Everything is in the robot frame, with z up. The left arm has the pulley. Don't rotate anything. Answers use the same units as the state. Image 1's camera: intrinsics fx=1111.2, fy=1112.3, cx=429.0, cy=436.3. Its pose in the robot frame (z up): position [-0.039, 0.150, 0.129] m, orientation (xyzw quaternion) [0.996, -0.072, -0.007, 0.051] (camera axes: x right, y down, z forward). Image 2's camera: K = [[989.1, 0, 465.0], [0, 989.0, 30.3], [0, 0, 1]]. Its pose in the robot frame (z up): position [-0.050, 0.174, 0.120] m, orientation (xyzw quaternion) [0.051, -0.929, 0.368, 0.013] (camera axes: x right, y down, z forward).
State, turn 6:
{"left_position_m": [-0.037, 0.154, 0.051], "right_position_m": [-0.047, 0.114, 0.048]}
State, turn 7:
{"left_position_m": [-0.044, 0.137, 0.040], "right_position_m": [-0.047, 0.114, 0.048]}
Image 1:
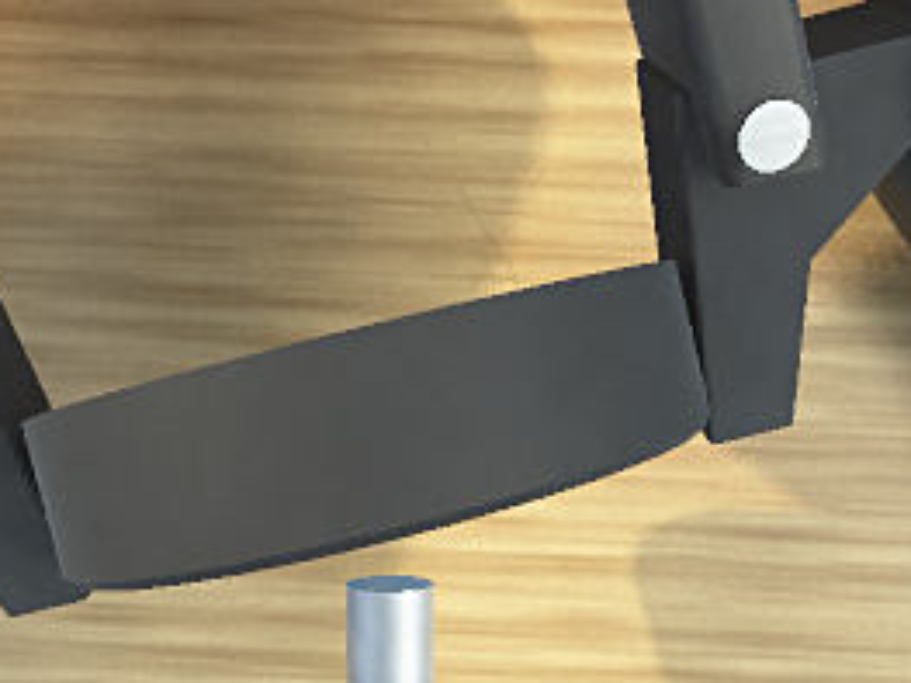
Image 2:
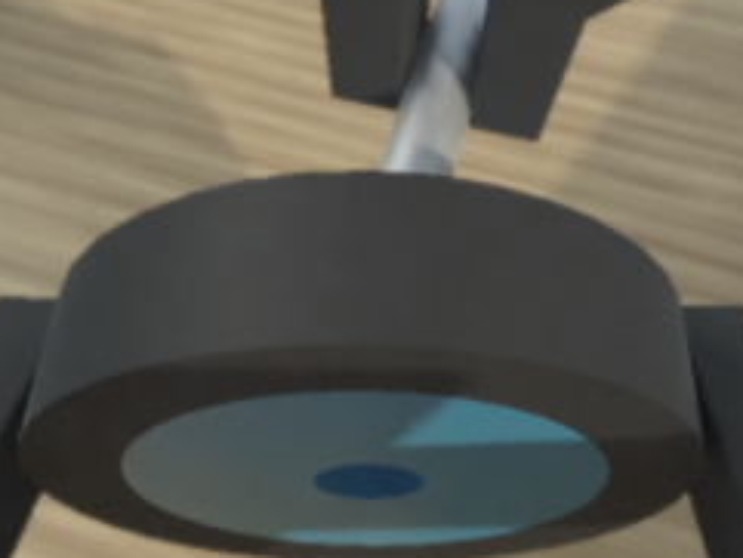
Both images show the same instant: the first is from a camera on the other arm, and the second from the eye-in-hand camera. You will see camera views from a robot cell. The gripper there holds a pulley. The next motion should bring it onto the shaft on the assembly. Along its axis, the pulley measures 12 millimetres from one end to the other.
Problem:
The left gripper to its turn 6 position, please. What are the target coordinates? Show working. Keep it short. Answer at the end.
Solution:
Now at [-0.044, 0.137, 0.040]
Move by [0.007, 0.017, 0.011]
x: -0.044 + 0.007 = -0.037
y: 0.137 + 0.017 = 0.154
z: 0.040 + 0.011 = 0.051
Answer: [-0.037, 0.154, 0.051]
